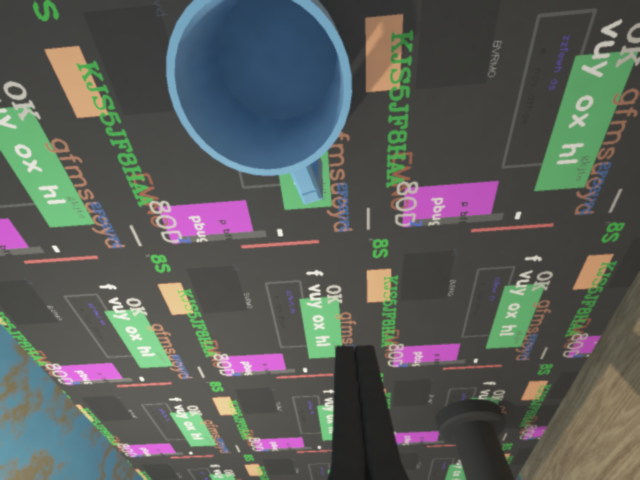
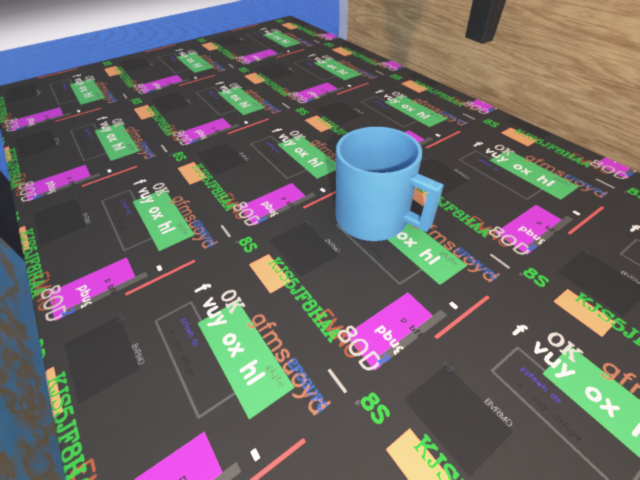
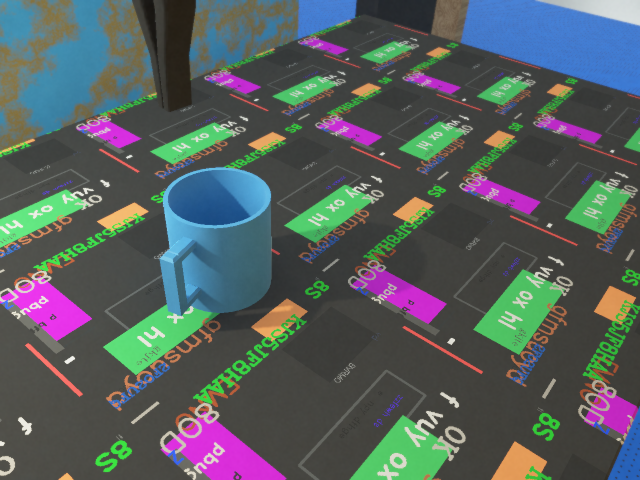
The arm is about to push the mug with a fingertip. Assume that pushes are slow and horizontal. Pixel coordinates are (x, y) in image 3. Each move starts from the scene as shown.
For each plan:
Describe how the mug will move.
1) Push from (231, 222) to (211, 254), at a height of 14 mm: It slides, and turns counterclockwise by about 5° (seen from above).
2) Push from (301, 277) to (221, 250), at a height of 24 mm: It slides, and turns counterclockwise by about 35° (seen from above).
